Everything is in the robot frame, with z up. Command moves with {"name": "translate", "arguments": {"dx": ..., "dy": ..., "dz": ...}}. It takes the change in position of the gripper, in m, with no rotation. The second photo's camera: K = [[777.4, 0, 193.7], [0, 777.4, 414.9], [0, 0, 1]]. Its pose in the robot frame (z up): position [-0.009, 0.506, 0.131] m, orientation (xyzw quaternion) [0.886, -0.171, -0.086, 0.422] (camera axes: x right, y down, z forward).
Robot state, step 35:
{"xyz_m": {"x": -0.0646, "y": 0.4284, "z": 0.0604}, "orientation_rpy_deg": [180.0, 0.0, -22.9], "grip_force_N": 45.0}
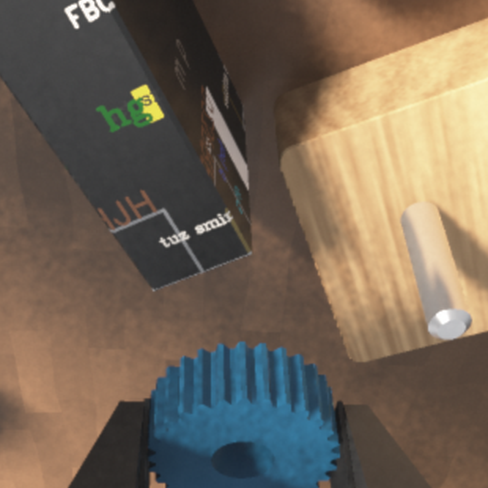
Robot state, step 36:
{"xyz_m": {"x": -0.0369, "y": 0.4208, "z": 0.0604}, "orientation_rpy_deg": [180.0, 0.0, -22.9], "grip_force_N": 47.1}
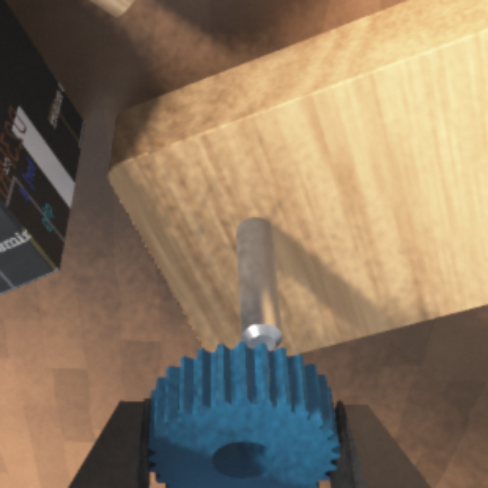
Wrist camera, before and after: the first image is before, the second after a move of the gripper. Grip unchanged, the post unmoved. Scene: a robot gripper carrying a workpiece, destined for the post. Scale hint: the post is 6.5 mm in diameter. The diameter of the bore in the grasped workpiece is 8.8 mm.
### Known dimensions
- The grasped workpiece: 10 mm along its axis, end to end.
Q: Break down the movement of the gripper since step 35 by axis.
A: {"x": 0.0277, "y": -0.0076, "z": 0.0000}
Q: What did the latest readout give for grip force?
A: 47.1 N
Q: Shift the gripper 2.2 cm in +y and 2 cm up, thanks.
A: {"name": "translate", "arguments": {"dx": 0.0000, "dy": 0.0220, "dz": 0.0200}}
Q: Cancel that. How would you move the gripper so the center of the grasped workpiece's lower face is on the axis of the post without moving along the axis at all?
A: {"name": "translate", "arguments": {"dx": 0.0036, "dy": -0.0010, "dz": 0.0000}}
